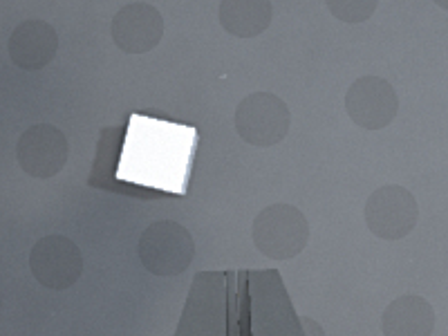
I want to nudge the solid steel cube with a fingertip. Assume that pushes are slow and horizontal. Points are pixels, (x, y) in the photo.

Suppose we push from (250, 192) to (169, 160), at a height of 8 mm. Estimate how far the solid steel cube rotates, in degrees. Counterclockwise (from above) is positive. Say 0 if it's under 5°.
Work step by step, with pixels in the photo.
In the photo, it goes mostly left.
The center of mass is at (159, 156).
The push's line passes through the center of mass.
Pushing left, through the center of mass, slides it with almost no turn.
Answer: 0
